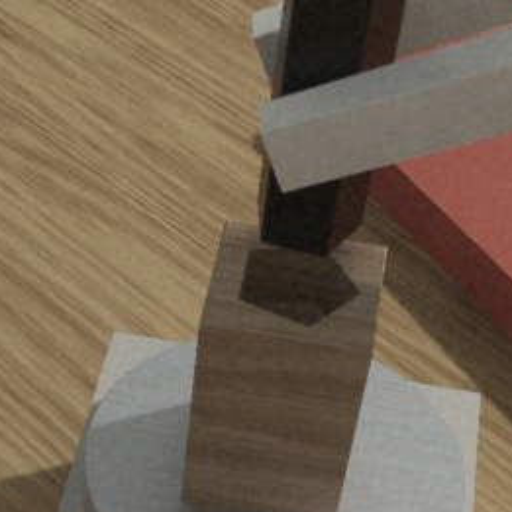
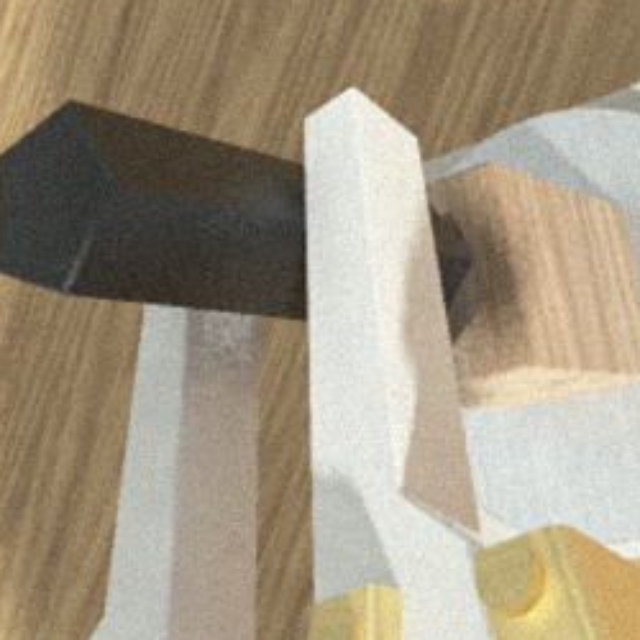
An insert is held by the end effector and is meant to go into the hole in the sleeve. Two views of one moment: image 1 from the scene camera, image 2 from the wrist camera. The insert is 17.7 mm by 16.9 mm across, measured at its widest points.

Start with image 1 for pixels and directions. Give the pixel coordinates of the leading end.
[304, 224]
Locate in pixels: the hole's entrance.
[296, 282]
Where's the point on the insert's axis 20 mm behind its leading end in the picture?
[321, 121]
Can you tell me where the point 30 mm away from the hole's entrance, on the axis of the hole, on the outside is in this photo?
[321, 131]
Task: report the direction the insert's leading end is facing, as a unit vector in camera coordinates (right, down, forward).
[-0.03, 0.67, 0.74]
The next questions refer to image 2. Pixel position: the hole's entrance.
[423, 285]
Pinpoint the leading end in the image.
[413, 268]
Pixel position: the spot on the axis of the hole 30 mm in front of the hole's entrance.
[286, 262]
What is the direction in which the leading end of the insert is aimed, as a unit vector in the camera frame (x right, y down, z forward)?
[0.63, 0.16, 0.76]
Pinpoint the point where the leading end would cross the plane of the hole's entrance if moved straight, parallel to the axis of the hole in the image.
[449, 275]
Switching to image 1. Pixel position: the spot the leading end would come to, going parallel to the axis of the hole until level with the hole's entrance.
[297, 265]
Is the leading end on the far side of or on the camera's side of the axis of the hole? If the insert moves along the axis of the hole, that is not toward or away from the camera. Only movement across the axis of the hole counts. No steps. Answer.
far side
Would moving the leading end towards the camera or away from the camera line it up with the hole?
towards
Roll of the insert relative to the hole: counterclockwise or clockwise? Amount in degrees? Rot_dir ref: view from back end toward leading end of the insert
11° counterclockwise
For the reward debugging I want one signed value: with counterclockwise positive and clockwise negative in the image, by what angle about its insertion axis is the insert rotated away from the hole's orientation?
11°
